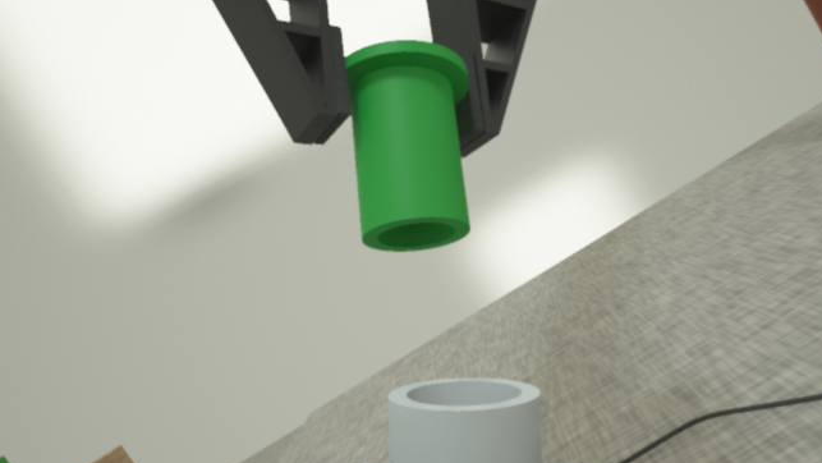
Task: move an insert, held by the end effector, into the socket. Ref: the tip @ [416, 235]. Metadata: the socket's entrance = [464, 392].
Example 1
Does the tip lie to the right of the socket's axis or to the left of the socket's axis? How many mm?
left, 6 mm
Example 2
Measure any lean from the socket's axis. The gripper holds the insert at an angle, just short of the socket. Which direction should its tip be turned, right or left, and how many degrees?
Left, 5 degrees
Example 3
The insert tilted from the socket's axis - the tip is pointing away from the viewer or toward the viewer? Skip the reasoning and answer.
toward
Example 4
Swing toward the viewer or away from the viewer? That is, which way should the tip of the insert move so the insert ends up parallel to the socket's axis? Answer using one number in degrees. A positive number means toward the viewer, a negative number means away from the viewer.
-15
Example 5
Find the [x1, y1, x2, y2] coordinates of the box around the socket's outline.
[406, 381, 521, 405]
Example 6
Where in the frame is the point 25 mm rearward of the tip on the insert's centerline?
[400, 88]
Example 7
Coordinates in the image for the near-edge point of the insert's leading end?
[412, 218]
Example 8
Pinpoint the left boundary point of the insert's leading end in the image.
[362, 241]
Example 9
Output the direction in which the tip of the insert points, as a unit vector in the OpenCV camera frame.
[0.13, 0.95, -0.28]
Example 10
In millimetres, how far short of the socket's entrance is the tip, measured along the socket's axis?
23 mm
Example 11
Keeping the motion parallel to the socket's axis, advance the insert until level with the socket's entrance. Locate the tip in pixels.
[420, 392]
